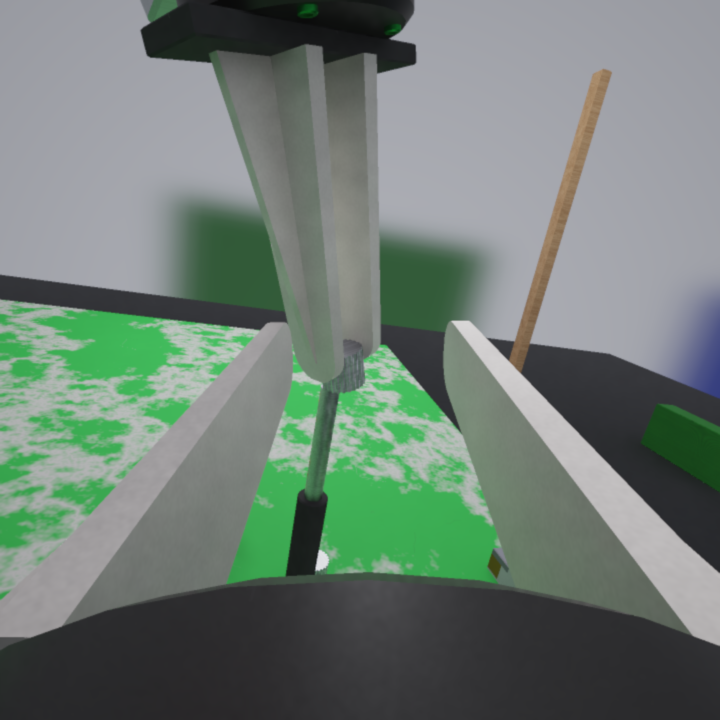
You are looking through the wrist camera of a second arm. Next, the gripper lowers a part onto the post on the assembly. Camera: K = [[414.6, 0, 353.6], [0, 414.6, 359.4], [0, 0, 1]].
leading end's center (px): (343, 382)
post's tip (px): (330, 387)
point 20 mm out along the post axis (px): (338, 341)
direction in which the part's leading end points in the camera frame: [0.09, 0.89, 0.45]
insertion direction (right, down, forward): [-0.17, 0.94, 0.29]
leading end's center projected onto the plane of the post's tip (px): (342, 388)
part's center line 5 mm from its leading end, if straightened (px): (345, 371)
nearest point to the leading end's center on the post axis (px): (331, 380)

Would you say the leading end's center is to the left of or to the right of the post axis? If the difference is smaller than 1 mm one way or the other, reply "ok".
right

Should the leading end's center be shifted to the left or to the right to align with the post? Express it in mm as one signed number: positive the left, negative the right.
+5.1

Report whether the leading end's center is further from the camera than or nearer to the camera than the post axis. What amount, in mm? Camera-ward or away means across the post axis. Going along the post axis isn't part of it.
further, 0.8 mm

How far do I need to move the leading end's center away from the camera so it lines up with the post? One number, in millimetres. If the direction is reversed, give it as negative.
-0.8

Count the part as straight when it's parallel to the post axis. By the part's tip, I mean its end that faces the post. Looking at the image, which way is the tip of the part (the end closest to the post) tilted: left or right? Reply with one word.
right

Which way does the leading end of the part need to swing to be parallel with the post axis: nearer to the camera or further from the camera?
nearer
